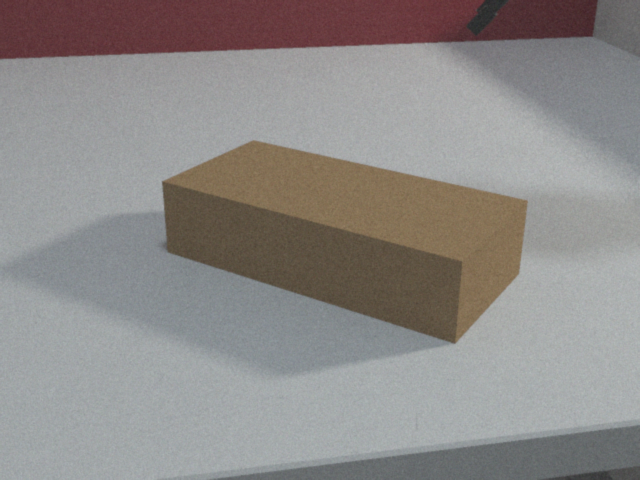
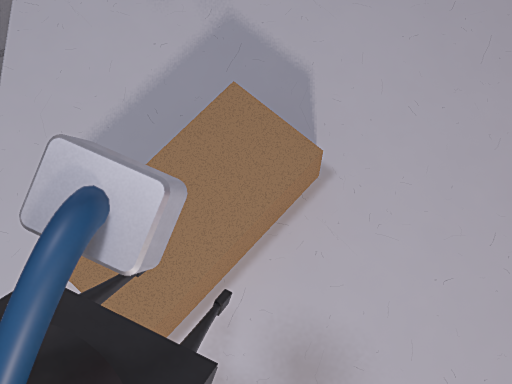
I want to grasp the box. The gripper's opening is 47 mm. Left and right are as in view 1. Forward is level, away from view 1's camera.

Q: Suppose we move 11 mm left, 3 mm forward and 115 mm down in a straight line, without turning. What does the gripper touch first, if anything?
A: The box
